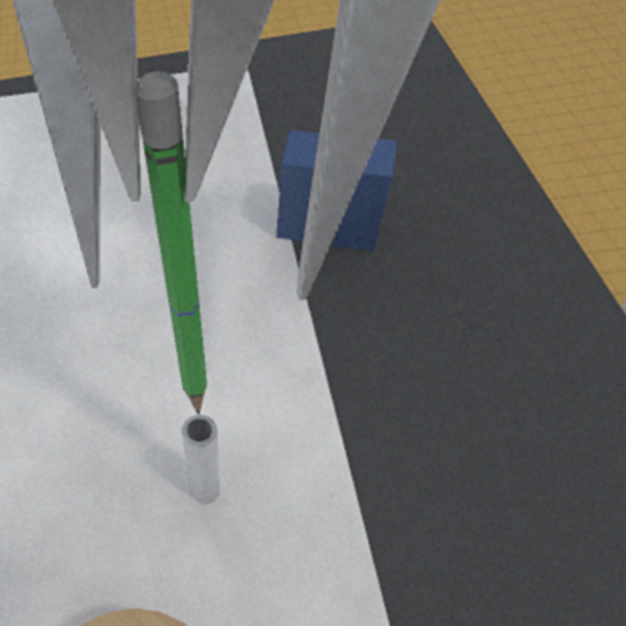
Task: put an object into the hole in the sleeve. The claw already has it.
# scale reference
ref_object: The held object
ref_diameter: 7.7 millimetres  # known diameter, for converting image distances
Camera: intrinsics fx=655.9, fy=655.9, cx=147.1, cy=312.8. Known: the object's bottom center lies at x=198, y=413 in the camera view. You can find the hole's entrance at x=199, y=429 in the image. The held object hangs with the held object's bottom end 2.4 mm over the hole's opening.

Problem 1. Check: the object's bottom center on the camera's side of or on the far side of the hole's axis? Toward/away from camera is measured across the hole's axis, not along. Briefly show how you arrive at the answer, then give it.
Bottom at x=198, y=413, hole at x=199, y=429
Gap along the axis ≈ 2.4 mm
Pushed straight in, it lands at x=198, y=417
Its miss has a component of 12.7 px away from the camera
Scale that way ≈ 2.81 px/mm
Offset = 12.7 / 2.81 = 4.5 mm
Final answer: far side
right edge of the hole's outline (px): x=212, y=428
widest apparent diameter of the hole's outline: 26 px
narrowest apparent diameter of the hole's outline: 23 px
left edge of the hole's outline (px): x=186, y=431
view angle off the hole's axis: 26 deg
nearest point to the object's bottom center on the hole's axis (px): x=199, y=426
